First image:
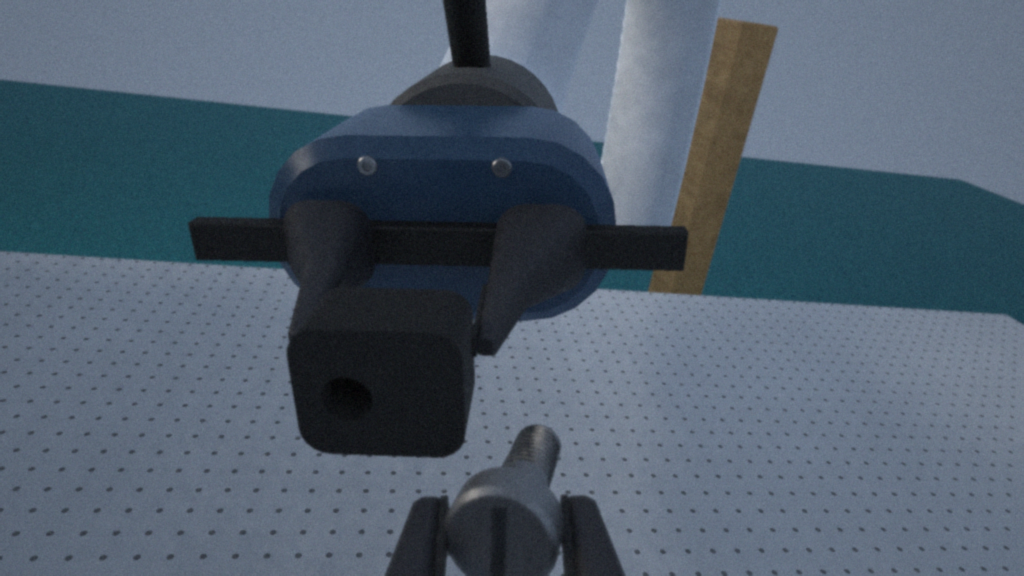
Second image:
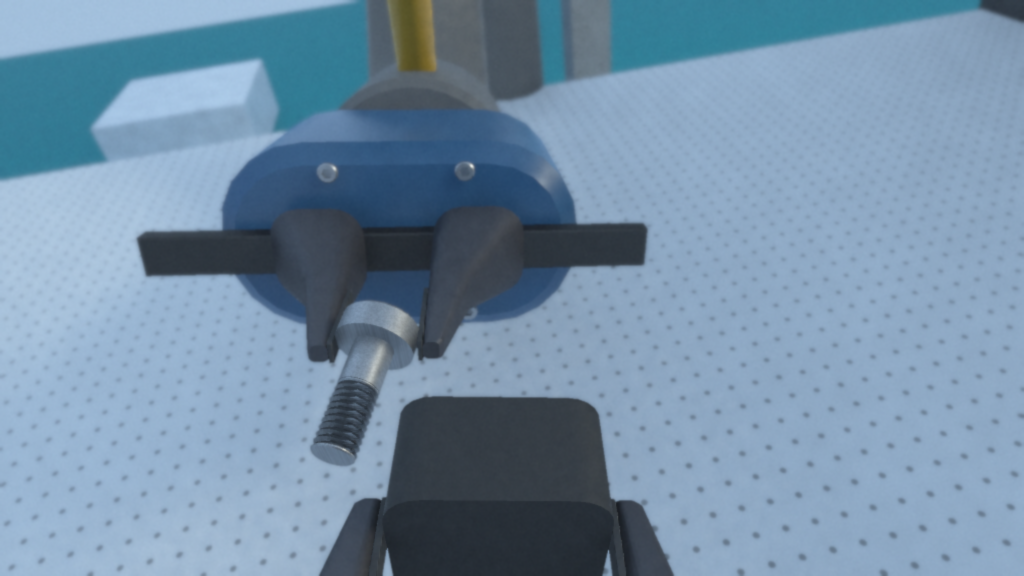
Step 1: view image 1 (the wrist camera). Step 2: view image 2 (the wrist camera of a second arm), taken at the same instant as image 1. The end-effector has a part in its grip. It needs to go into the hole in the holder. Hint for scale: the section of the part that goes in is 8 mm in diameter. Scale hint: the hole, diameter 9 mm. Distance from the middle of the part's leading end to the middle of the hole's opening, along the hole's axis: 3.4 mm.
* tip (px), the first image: (538, 444)
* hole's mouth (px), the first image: (346, 399)
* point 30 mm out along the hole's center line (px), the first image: (280, 533)
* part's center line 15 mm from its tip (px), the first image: (519, 491)
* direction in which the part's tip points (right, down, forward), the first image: [0.22, -0.22, 0.95]
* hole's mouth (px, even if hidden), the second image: (534, 454)
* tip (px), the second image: (332, 456)
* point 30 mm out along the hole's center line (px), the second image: (529, 325)
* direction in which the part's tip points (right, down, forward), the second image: [-0.18, 0.76, -0.63]
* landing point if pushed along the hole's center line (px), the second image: (327, 474)
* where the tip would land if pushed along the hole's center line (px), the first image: (538, 432)

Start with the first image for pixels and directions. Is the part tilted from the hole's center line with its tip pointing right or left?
right

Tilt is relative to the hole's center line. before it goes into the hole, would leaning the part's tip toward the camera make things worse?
no

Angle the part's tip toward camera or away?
toward
